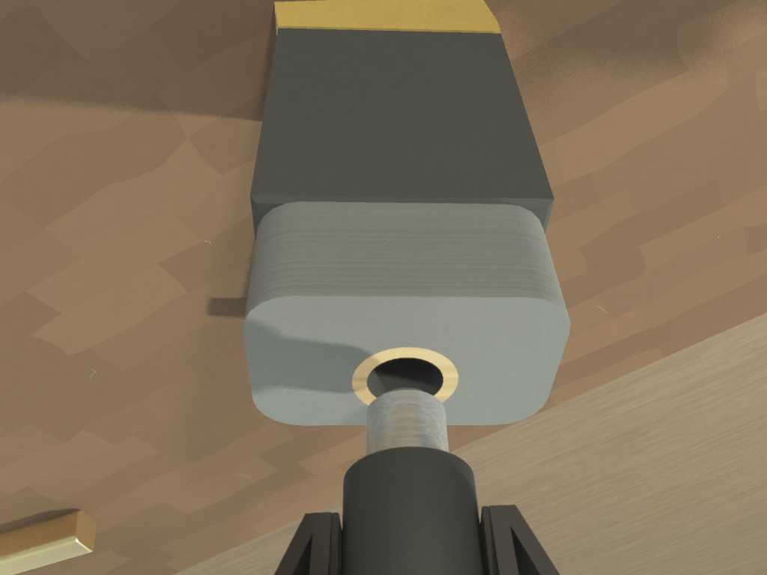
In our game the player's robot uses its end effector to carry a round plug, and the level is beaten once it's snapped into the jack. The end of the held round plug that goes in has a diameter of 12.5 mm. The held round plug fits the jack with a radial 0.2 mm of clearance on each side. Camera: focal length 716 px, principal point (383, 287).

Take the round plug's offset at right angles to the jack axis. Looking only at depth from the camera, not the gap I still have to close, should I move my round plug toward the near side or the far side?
Toward the far side.
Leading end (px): (405, 404)
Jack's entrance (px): (405, 381)
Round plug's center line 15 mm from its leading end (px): (409, 488)
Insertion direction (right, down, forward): [-0.03, -0.70, 0.71]
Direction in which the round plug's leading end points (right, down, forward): [-0.02, -0.70, 0.71]
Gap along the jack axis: 6 mm
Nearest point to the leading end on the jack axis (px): (406, 408)
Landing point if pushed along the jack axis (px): (403, 377)
